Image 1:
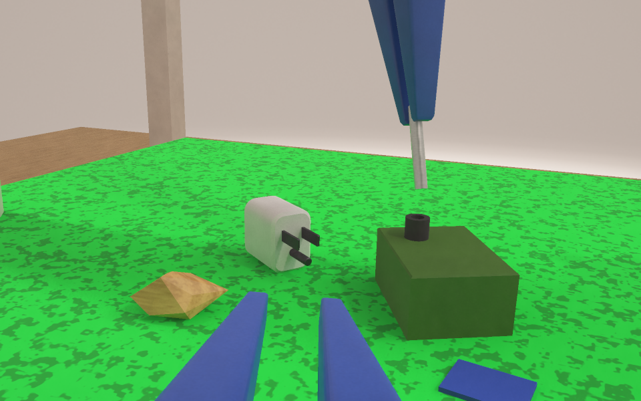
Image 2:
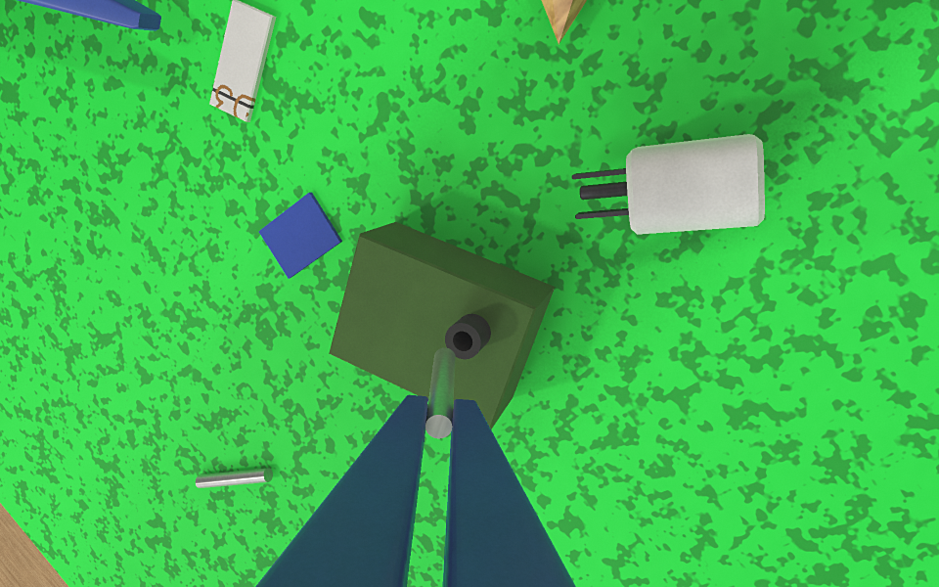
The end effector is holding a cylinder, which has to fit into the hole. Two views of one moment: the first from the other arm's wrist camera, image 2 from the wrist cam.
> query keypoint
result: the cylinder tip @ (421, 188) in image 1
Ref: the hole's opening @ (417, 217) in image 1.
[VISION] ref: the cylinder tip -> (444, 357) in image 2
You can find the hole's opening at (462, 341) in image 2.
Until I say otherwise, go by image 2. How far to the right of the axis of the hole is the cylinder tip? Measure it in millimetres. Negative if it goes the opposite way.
-0.6

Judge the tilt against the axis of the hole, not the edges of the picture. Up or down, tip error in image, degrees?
Up 3°

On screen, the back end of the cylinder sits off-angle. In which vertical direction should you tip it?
Up

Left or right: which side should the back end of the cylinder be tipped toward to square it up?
Left

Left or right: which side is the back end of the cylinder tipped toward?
Right

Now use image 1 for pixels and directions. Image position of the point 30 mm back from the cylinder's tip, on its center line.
(416, 130)

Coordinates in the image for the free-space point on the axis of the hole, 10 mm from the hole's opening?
(419, 198)

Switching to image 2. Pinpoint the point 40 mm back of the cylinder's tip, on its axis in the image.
(439, 421)

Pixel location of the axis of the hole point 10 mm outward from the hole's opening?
(452, 351)

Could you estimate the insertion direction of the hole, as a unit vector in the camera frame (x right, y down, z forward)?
[0.32, -0.24, 0.92]

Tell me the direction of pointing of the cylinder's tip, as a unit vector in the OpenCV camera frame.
[0.00, -0.30, 0.95]

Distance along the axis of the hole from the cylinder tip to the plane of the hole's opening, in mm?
15.1 mm

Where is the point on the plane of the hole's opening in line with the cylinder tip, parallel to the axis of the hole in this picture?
(461, 342)

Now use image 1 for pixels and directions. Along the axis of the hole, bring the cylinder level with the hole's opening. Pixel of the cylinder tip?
(419, 217)
